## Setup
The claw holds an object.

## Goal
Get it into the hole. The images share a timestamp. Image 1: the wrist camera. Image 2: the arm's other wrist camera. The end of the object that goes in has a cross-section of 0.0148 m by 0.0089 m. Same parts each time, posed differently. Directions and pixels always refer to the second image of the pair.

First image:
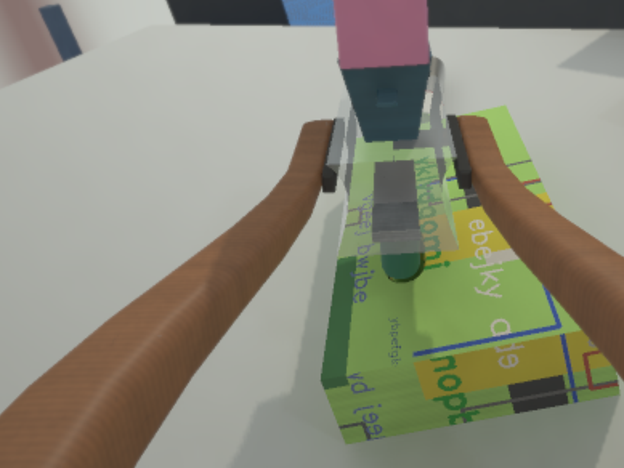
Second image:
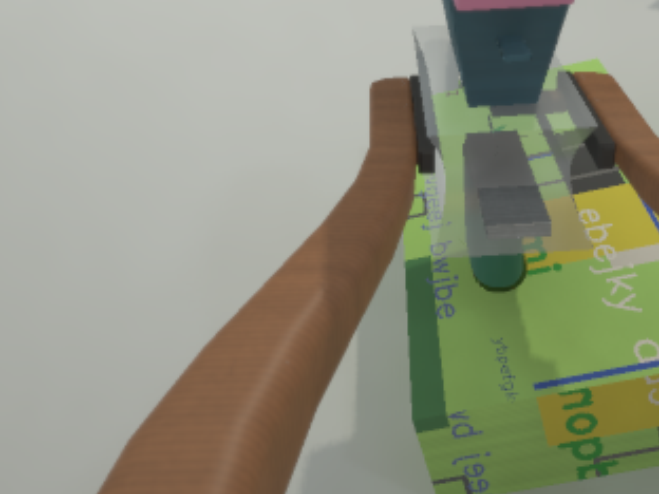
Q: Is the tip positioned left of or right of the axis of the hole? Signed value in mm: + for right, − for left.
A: -1

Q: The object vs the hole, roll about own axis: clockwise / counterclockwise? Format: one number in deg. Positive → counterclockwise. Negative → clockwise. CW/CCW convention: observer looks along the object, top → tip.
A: 1

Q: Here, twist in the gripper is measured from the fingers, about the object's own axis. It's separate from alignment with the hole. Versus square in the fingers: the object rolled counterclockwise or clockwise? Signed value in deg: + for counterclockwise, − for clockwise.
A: 0

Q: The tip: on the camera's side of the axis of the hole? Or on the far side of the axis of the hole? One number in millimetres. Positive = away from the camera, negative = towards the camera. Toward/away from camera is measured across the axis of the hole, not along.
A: -2
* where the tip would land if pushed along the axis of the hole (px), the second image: (495, 262)

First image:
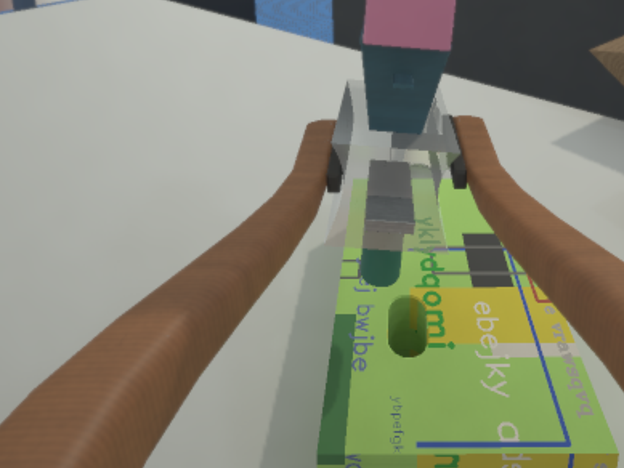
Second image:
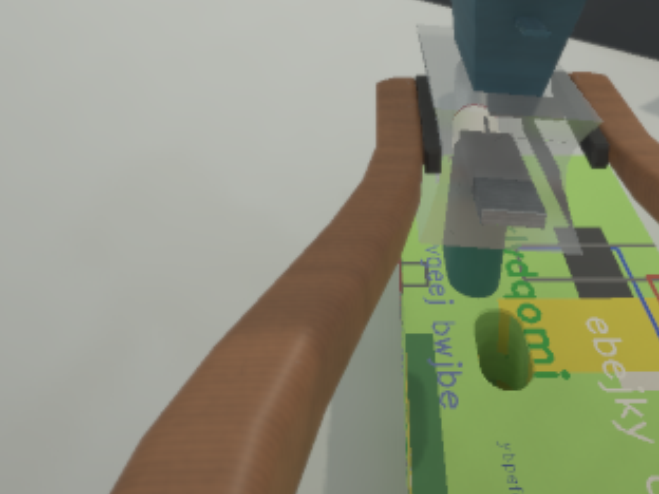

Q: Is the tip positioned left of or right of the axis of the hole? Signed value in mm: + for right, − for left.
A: -6

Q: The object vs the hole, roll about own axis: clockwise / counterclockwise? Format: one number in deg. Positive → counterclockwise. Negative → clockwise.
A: 1

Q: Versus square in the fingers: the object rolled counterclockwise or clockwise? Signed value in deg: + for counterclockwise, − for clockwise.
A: 0
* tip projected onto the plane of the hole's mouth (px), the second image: (466, 342)

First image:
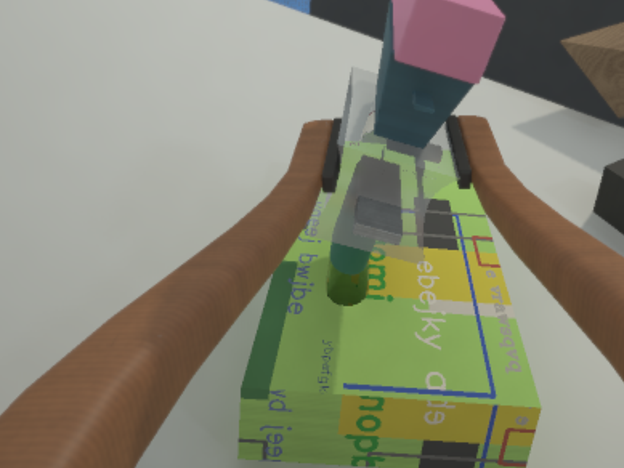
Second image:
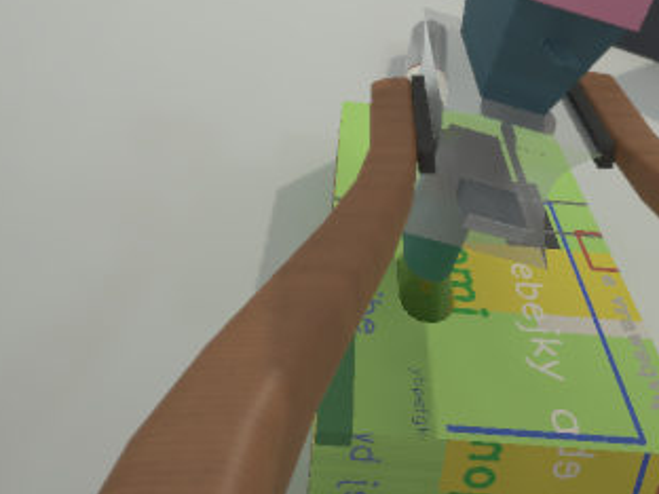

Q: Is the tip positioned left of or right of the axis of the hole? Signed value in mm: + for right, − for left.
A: -1

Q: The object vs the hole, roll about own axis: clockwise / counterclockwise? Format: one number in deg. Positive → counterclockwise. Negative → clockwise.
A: 0

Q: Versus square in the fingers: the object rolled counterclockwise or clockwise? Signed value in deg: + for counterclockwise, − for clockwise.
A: 0

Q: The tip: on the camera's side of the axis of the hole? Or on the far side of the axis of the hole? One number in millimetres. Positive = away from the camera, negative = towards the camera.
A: 2
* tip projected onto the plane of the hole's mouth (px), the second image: (421, 272)

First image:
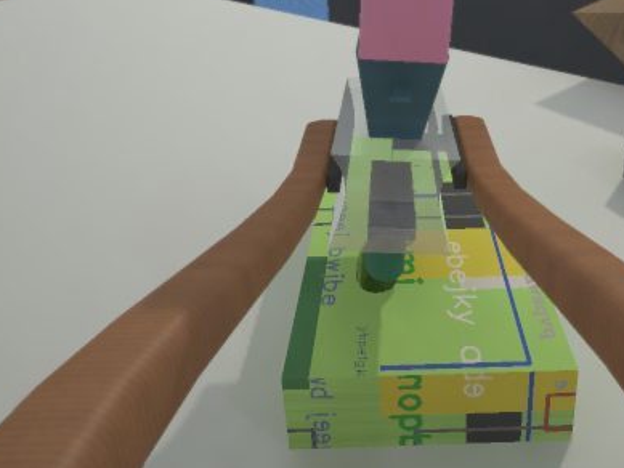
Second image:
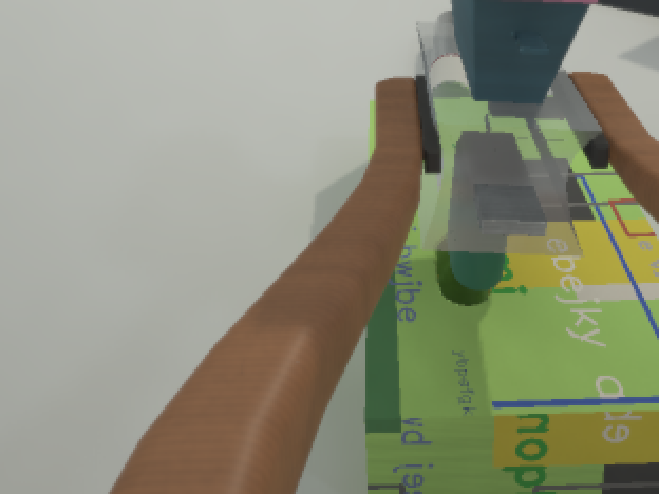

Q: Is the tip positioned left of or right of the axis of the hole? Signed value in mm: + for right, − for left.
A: 2

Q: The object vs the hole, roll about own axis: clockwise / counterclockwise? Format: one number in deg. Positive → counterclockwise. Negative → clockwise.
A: 0

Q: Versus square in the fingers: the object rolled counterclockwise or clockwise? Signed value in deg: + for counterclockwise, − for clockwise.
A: 0

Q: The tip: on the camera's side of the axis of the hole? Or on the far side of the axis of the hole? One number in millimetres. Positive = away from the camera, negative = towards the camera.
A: -1
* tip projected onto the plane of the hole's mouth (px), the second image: (473, 270)

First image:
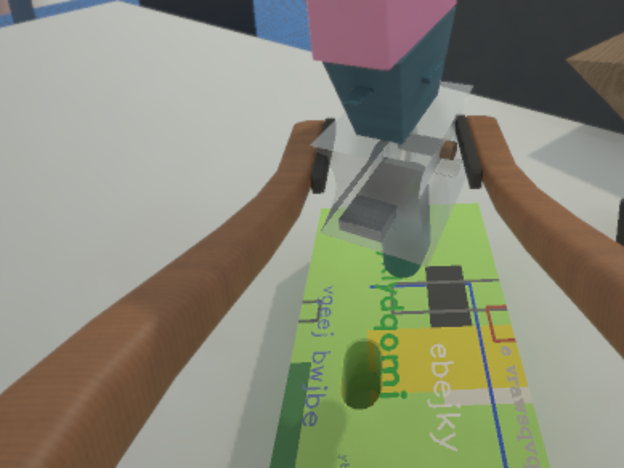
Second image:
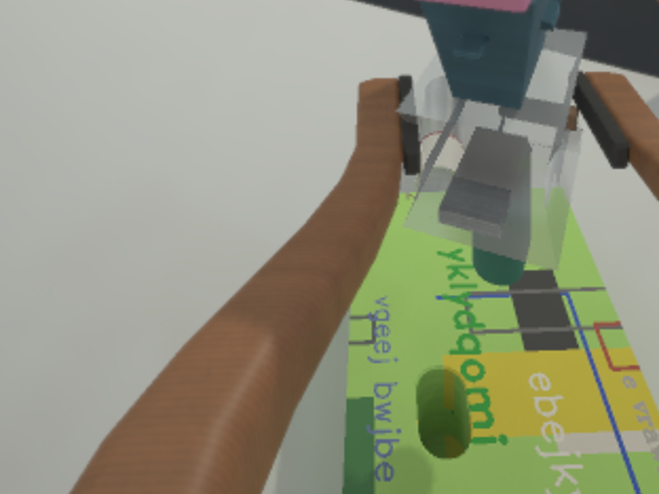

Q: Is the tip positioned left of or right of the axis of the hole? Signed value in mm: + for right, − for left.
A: 10

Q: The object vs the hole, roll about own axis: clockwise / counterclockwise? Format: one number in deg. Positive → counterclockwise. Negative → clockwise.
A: -24

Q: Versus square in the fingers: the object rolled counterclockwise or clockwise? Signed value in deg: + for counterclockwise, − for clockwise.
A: -24

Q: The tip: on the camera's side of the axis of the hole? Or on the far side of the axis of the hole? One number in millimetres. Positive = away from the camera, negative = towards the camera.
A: 9
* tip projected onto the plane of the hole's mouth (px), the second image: (499, 364)
